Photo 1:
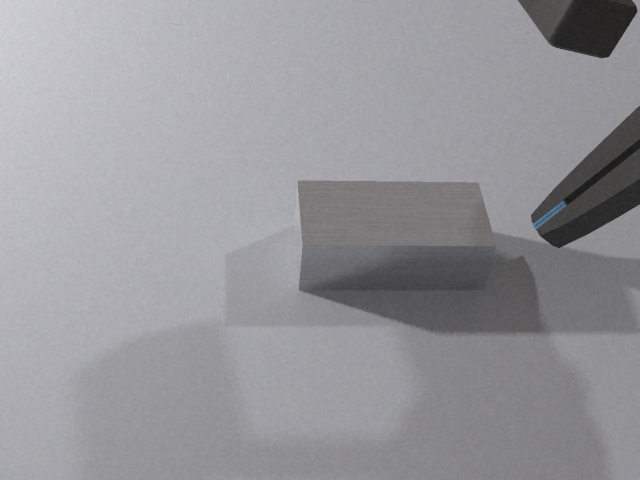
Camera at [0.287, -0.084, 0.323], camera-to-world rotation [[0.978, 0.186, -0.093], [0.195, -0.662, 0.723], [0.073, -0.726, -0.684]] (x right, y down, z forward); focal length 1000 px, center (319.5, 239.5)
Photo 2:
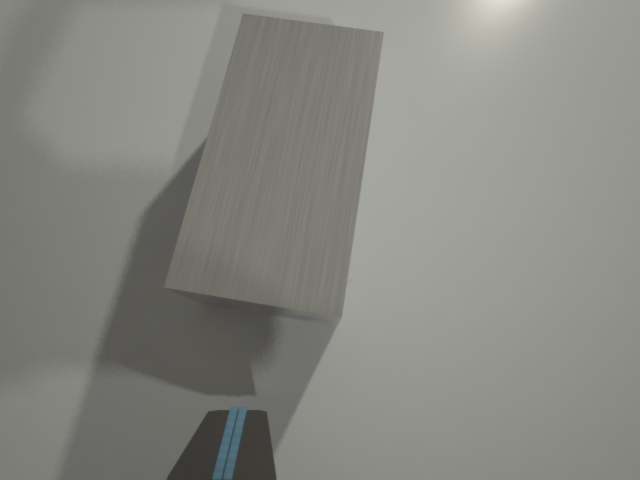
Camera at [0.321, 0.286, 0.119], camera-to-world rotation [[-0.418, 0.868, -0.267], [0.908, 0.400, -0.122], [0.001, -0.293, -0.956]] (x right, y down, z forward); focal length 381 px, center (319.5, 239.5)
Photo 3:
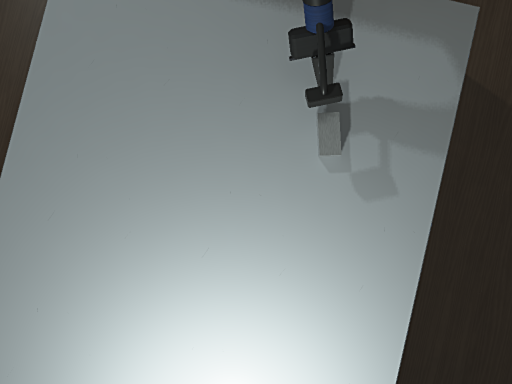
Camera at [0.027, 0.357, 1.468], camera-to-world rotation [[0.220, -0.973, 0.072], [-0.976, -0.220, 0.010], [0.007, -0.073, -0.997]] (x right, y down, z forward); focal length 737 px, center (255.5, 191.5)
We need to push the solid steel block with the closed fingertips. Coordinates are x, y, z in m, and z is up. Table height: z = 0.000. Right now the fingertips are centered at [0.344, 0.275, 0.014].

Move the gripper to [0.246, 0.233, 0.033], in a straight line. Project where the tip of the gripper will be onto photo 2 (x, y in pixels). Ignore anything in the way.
[261, 25]

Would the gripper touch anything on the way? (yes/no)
yes
